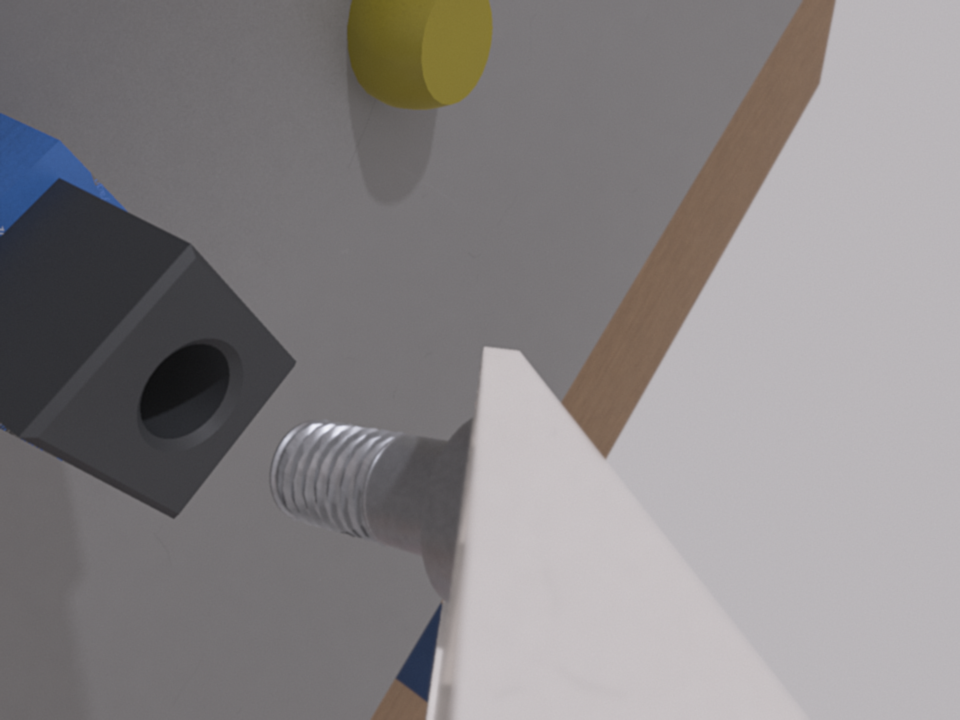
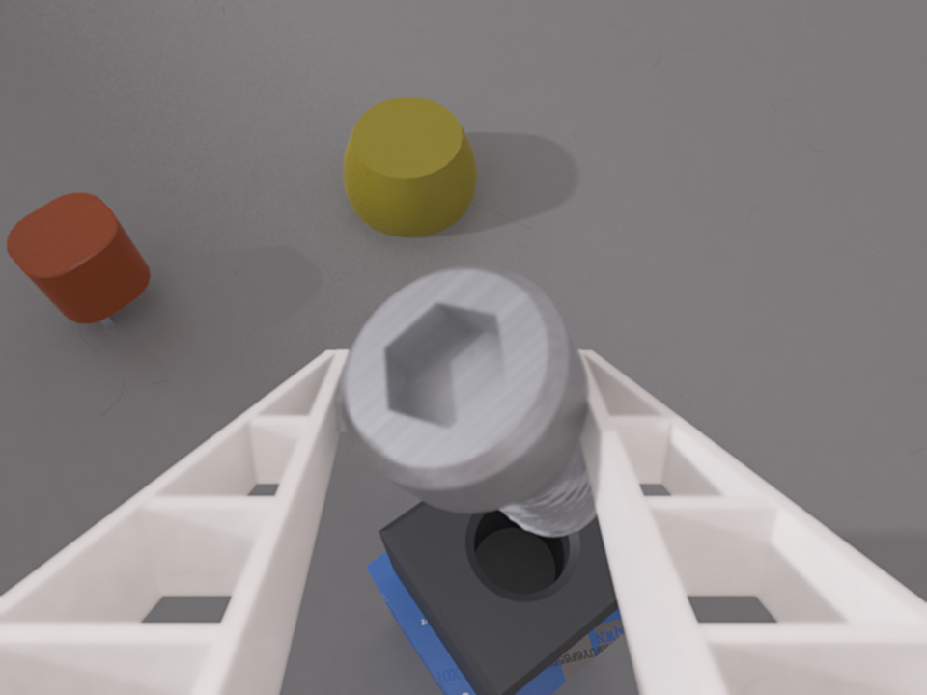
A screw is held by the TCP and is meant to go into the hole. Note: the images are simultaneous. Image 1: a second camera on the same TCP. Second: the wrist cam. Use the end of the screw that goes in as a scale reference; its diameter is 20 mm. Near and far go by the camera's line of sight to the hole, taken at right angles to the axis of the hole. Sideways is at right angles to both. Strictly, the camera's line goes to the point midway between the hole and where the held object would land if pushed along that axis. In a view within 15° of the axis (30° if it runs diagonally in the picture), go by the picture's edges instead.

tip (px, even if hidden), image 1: (308, 469)
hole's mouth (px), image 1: (193, 395)
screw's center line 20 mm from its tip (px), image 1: (383, 486)
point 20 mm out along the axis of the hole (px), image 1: (260, 438)
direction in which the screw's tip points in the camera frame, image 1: [-0.80, -0.06, 0.60]
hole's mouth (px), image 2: (522, 541)
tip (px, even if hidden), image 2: (555, 485)
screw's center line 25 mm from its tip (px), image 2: (515, 442)
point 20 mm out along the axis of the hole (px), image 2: (530, 517)
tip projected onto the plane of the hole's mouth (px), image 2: (539, 526)
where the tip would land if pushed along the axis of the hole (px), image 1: (208, 405)

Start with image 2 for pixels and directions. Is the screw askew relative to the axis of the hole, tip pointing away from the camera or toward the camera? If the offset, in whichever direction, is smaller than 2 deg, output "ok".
away

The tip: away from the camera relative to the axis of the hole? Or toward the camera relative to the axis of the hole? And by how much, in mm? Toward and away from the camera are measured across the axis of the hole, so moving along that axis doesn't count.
4.6 mm away

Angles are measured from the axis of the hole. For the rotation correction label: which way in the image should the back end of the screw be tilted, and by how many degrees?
Right, 19°

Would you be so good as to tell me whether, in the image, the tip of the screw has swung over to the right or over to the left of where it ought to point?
It has swung 19° over to the right.
